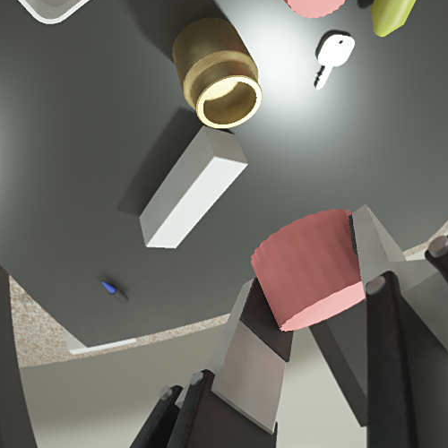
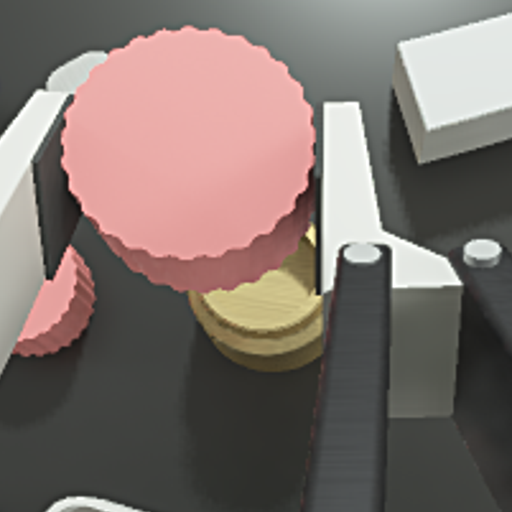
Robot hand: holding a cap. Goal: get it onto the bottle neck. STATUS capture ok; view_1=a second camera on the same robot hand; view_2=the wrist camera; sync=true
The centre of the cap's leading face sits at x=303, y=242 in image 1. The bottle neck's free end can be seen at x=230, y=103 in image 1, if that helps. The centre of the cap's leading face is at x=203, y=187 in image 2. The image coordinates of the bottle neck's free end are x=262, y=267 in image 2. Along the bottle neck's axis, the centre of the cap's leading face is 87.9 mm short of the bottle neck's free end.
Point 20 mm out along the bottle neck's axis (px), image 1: x=241, y=130
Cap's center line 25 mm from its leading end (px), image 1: x=333, y=300
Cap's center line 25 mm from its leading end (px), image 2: x=188, y=142
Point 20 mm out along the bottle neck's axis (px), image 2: x=257, y=249
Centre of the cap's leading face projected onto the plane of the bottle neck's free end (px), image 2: x=239, y=284
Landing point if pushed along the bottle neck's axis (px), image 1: x=232, y=92

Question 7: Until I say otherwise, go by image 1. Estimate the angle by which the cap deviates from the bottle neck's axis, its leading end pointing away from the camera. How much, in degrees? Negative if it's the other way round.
0

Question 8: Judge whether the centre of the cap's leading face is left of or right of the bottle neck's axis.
Right

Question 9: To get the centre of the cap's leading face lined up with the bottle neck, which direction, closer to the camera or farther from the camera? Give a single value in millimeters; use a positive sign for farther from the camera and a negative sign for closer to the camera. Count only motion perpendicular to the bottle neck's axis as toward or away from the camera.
6.8

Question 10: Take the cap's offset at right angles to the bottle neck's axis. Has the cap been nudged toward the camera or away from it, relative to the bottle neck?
Toward it
